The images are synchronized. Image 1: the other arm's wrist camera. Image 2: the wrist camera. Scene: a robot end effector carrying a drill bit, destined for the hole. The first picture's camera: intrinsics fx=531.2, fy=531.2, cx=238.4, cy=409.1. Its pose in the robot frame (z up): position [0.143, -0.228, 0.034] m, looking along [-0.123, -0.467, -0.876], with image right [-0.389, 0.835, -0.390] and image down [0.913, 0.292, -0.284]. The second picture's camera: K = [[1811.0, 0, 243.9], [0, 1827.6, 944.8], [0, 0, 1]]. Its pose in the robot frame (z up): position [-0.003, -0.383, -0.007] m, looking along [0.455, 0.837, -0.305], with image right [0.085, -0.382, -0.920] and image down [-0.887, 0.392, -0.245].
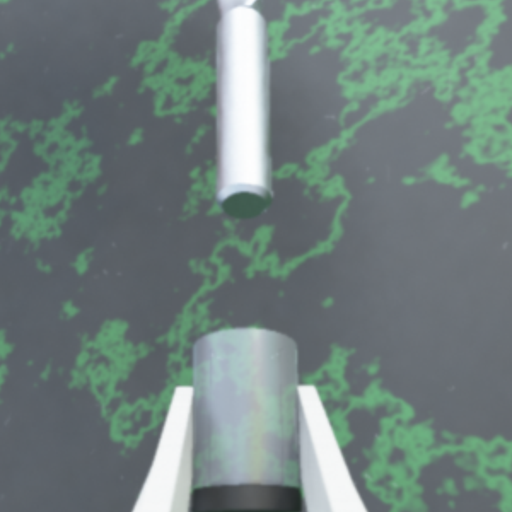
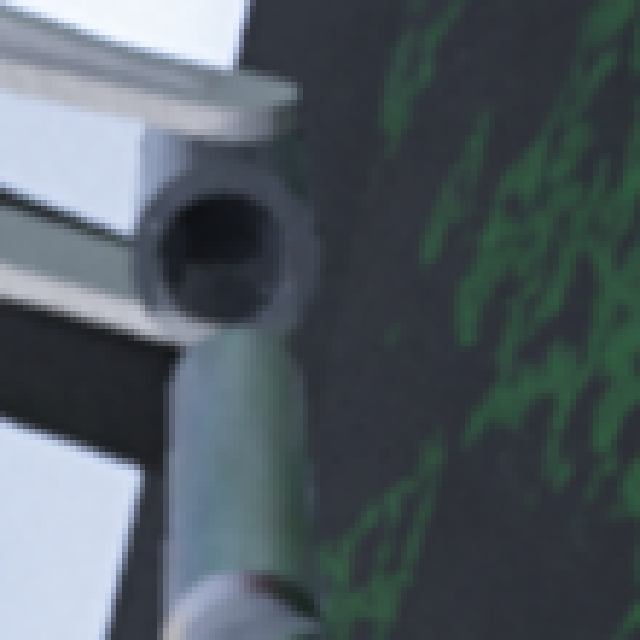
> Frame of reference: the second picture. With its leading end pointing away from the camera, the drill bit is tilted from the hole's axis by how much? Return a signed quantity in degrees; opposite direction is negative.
0
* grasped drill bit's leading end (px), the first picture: (244, 205)
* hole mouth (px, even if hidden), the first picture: (245, 348)
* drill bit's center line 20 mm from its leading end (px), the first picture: (243, 112)
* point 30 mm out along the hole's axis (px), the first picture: (243, 190)
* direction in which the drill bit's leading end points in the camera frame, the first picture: [0.01, 0.97, -0.25]
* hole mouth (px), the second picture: (224, 261)
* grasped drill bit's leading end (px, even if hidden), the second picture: (237, 387)
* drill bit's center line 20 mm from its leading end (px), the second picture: (241, 505)
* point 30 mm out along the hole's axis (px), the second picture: (228, 400)
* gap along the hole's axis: 27.3 mm
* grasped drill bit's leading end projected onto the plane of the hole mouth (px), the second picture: (232, 262)
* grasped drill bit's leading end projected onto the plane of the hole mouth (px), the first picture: (245, 350)
